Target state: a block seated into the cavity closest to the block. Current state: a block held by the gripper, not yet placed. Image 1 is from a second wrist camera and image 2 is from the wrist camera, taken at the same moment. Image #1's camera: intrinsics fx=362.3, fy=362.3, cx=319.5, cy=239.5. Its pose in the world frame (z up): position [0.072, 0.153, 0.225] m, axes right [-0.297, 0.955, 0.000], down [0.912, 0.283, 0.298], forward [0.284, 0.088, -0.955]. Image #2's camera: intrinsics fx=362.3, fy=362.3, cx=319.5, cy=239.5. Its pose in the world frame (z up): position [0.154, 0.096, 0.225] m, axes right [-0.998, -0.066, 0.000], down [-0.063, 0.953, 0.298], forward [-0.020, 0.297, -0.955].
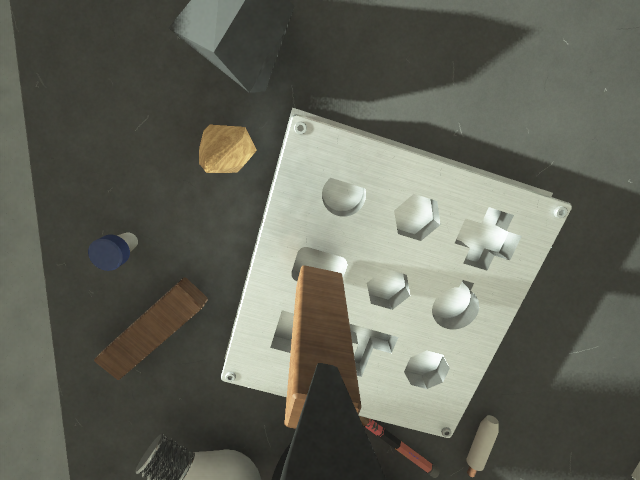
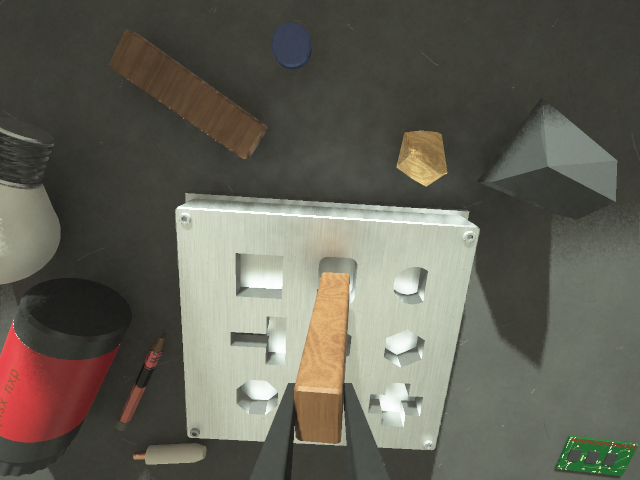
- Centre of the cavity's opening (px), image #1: (319, 269)
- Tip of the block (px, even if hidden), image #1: (319, 280)
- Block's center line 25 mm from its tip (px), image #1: (319, 309)
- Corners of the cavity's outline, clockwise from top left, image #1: (299, 244), (349, 259), (337, 293), (289, 279)
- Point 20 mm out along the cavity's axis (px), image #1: (319, 285)
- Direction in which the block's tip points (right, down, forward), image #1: [-0.01, -0.40, 0.91]
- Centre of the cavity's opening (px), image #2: (336, 281)
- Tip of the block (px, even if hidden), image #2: (335, 290)
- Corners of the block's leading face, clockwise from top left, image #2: (323, 273), (348, 274), (347, 308), (323, 306)
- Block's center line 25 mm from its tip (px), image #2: (331, 317)
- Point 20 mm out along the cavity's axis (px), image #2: (338, 298)
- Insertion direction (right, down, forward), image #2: [0.00, -0.30, 0.95]
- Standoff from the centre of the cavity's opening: 11.3 mm
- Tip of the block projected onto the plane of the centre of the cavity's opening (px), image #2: (334, 281)
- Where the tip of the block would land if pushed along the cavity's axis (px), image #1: (319, 271)

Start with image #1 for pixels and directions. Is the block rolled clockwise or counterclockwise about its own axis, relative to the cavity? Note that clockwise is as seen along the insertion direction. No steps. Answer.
Counterclockwise

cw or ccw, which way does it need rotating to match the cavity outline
cw

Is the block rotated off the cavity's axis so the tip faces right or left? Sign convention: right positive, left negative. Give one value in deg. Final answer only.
-0.9

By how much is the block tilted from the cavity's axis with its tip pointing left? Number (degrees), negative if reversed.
0.9

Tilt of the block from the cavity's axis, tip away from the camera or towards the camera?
Towards

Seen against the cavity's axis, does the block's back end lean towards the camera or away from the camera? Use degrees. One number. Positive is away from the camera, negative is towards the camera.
6.5

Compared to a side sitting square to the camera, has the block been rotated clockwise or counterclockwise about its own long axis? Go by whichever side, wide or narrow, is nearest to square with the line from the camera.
Clockwise

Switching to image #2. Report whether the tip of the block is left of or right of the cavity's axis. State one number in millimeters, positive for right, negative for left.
-1.2

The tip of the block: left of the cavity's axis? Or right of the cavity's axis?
Left
